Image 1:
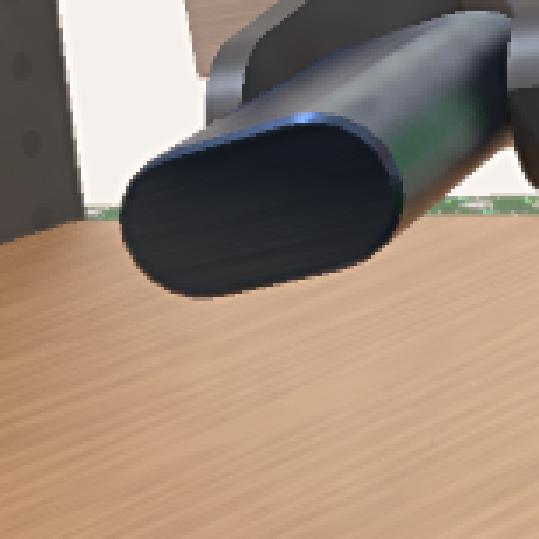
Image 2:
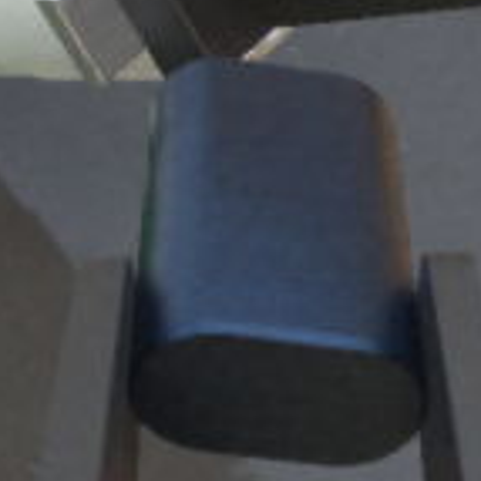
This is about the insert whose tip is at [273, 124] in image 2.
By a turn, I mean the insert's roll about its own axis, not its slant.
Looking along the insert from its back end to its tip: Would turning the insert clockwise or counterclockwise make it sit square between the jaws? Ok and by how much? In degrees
Counterclockwise, 10 degrees
